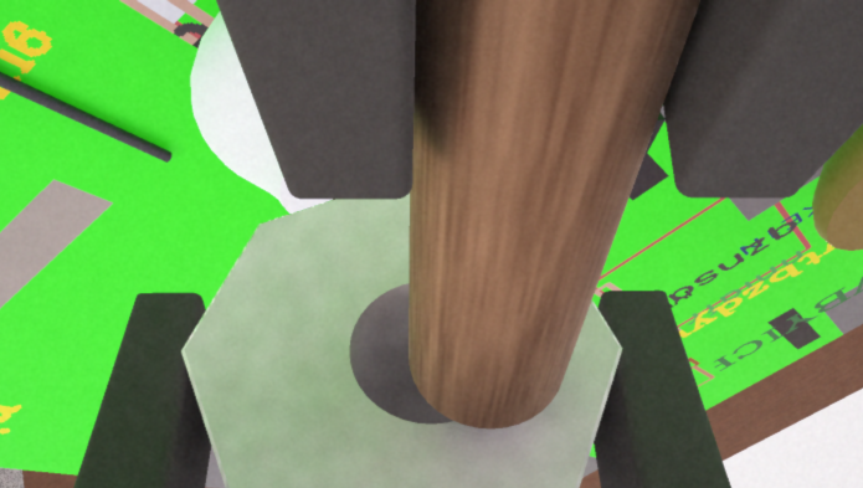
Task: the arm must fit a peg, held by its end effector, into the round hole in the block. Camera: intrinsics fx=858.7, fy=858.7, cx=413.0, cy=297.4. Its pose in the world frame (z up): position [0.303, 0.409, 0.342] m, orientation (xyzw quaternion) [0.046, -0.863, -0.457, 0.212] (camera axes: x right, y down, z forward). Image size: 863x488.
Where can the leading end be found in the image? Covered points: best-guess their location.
(485, 363)
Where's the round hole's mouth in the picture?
(429, 349)
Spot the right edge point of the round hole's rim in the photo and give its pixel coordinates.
(510, 358)
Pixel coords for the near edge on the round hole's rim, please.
(420, 423)
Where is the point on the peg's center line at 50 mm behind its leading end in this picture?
(548, 12)
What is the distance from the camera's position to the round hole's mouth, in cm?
9.9 cm
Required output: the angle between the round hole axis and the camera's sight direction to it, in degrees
28°
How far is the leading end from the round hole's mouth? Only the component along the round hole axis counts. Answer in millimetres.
0.1 mm
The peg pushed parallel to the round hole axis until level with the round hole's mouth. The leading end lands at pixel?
(485, 364)
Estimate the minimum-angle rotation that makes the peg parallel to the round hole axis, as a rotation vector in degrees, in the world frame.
[0, 0, 0]
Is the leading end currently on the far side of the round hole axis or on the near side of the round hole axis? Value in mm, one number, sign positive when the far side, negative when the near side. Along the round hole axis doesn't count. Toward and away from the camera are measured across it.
-1.1
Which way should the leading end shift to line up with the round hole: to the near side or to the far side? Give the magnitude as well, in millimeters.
far side, 1.1 mm
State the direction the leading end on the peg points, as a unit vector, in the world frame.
[-0.28, 0.96, -0.01]
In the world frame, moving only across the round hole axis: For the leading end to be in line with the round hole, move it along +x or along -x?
+x
